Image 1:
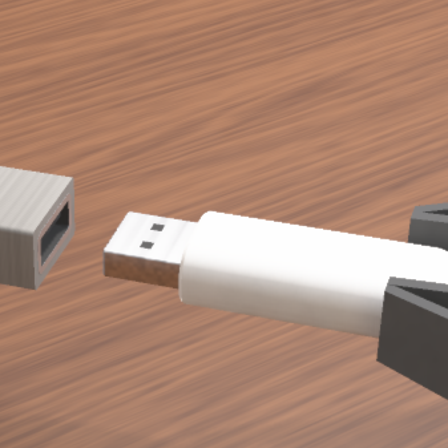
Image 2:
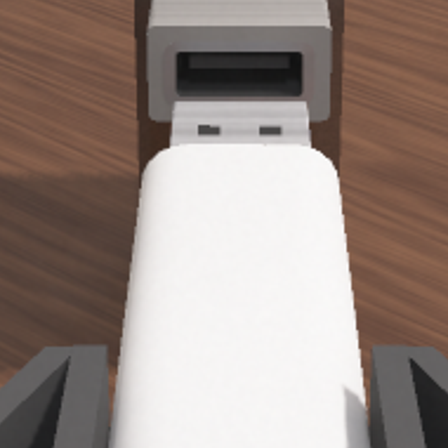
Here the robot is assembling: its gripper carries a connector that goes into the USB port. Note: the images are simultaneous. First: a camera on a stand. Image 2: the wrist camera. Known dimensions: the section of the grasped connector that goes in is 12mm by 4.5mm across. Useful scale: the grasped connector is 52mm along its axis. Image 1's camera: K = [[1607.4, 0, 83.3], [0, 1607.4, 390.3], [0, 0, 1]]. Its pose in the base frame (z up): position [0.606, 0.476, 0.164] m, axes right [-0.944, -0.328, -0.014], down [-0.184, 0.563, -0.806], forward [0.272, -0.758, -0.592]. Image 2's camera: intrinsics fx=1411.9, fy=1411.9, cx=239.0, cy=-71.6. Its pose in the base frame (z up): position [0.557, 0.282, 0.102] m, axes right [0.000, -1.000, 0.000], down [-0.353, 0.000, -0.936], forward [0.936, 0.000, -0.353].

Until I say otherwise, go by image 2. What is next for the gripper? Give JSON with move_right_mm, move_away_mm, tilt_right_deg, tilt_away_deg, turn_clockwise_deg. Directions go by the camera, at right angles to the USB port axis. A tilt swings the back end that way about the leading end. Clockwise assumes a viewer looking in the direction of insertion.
{"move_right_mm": -0.1, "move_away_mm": 0.0, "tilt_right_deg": 0, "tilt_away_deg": 0, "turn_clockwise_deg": 0}
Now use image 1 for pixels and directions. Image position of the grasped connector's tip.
(115, 243)
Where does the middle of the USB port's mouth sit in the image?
(54, 233)
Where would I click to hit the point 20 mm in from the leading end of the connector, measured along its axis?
(246, 265)
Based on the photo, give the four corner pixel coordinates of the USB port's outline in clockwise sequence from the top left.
(68, 199), (68, 227), (40, 267), (39, 239)
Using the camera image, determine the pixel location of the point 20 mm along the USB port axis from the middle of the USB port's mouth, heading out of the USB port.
(183, 254)
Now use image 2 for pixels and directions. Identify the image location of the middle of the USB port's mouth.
(239, 74)
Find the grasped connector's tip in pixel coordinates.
(240, 122)
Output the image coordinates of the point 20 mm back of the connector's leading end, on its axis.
(240, 247)
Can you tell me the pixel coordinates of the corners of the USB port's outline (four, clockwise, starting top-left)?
(175, 51), (303, 51), (302, 96), (175, 96)
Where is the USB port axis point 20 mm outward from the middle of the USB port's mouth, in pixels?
(239, 181)
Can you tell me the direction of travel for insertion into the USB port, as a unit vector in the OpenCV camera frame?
[0.00, -0.35, 0.94]
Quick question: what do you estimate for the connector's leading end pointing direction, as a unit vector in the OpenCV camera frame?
[0.00, -0.35, 0.93]
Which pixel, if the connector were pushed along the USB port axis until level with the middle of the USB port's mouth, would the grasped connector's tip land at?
(240, 74)
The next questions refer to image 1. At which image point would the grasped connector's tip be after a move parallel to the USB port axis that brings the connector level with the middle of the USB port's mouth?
(55, 233)
